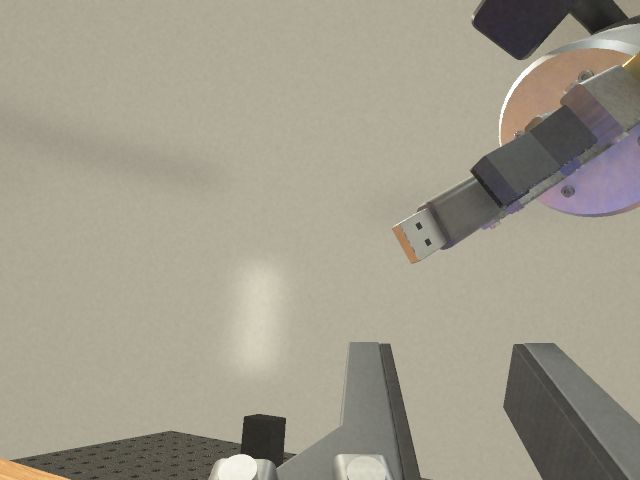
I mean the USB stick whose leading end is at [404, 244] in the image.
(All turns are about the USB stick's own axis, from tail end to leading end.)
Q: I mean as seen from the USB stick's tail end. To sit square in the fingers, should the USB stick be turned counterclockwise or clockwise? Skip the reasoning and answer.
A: clockwise
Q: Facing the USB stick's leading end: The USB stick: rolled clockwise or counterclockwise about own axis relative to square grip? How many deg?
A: 13° clockwise
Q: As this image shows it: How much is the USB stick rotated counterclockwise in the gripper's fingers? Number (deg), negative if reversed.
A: -13
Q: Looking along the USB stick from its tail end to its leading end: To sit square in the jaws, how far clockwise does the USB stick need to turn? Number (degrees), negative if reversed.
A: 13
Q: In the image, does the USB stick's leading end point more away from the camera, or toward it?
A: toward
